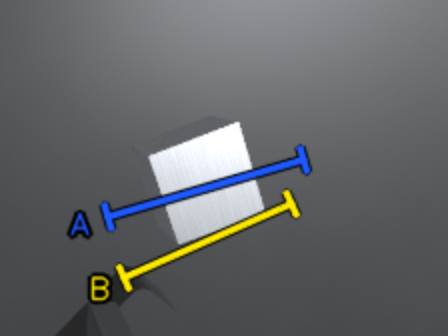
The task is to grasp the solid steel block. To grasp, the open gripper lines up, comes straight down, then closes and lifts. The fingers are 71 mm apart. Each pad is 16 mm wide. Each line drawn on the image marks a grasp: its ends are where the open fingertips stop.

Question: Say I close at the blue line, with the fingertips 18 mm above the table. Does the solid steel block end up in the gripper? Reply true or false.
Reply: true
